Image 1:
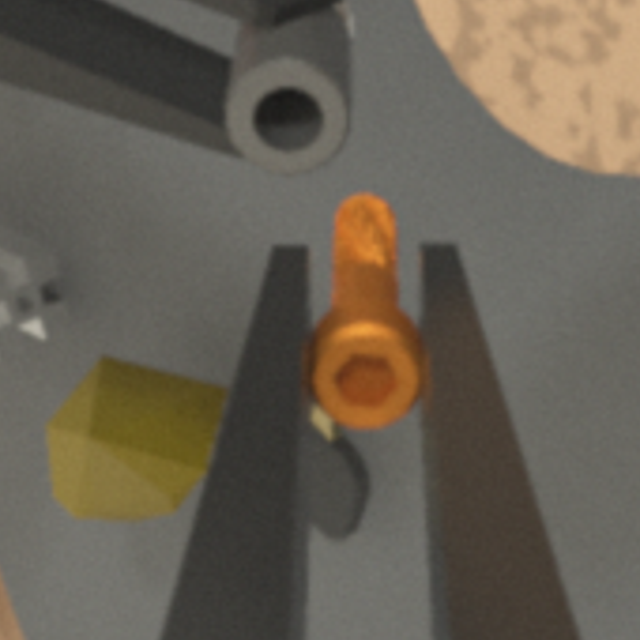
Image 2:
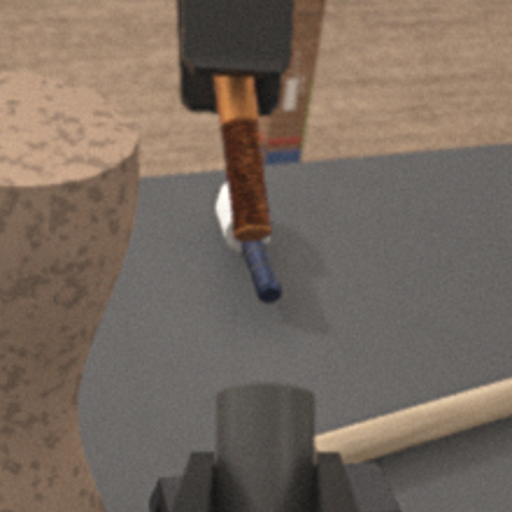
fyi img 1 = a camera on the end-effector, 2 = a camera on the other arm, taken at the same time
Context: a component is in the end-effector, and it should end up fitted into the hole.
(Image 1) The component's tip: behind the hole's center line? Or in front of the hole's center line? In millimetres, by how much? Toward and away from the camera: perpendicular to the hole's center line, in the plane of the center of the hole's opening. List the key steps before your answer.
Image 1: leading end at [365, 221], hole at [287, 119]
Image 2: leading end at [252, 235], hole at [265, 393]
Let g be the gap along the axis, d the offset away from image 1's camera, and s the offset to the right in image 1
s ≈ 6.9 mm
In image 1 it looks 7.6 mm out along the axis: 0.42 g + 0.91 d - 0.05 s = 7.6
In image 2 it looks 19.3 mm out along the axis: 0.98 g - 0.01 d - 0.21 s = 19.3
Solving: g = 21.2 mm, d = -1.0 mm
Final answer: 1.0 mm in front
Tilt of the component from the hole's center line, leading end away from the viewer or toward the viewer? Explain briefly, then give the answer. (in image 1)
If it were straight, the component would be seen about 28° from end-on
It's seen about 21° from end-on
Its tail end leans 28 - 21 = 7° toward the viewer, so its leading end points away from the viewer
Final answer: Away
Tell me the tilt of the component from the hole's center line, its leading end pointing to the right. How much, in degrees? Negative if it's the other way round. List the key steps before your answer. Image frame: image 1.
Leading end at [365, 221]
20 mm back along its center line: [365, 325]
If it were straight, that would be at [365, 354]
The difference has a component of 1.8 px to the left
At about 14.16 px/mm, that's 1.8 / 14.16 = 0.1 mm
Its tail end leans asin(0.1 / 20) = 0° that way
Final answer: 0
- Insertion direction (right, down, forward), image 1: [0.00, -0.53, 0.85]
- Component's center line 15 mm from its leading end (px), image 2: [238, 119]
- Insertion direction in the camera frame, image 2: [0.00, 0.99, -0.11]
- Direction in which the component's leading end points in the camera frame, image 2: [0.12, 0.99, -0.09]
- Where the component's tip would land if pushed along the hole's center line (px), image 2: [252, 405]
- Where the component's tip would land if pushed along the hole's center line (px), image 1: [364, 111]
